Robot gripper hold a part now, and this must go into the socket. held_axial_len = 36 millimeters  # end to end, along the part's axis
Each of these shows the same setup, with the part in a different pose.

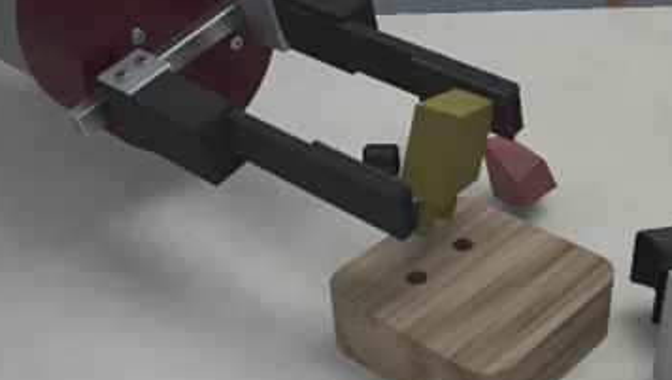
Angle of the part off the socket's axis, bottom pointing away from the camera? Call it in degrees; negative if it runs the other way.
-17

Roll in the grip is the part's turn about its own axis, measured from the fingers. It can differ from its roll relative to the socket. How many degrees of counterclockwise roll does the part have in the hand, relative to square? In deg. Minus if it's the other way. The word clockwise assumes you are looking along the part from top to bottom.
23

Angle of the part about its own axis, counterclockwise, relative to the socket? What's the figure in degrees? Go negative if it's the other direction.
22

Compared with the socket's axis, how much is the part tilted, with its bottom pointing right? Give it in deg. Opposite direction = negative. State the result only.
-13

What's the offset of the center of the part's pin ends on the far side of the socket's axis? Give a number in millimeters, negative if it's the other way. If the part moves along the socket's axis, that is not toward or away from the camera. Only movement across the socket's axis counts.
-2.3

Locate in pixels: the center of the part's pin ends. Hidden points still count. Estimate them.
(431, 225)

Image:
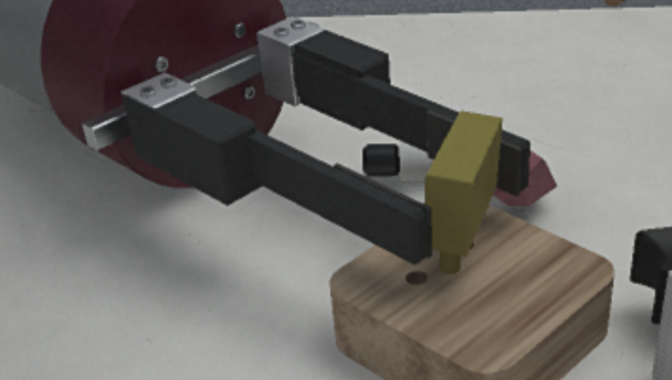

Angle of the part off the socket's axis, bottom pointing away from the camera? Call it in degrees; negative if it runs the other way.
0

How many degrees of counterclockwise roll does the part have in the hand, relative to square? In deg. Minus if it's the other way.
25

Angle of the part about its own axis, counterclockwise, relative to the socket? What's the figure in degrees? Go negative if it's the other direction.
25

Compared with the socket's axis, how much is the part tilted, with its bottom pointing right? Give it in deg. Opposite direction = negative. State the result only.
-4

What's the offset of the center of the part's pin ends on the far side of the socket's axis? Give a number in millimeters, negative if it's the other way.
5.5

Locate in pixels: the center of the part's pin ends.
(458, 248)

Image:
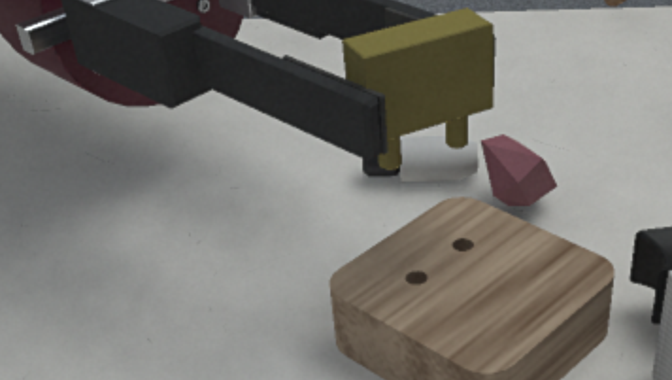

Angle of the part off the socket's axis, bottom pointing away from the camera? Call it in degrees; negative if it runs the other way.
-1

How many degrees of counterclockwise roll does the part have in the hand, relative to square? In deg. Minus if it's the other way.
-20

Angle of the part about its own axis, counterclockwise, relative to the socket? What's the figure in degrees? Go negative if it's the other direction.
-20

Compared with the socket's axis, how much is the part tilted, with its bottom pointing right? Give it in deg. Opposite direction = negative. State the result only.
1

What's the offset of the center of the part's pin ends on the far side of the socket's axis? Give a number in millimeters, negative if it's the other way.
3.9

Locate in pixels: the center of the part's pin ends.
(424, 154)
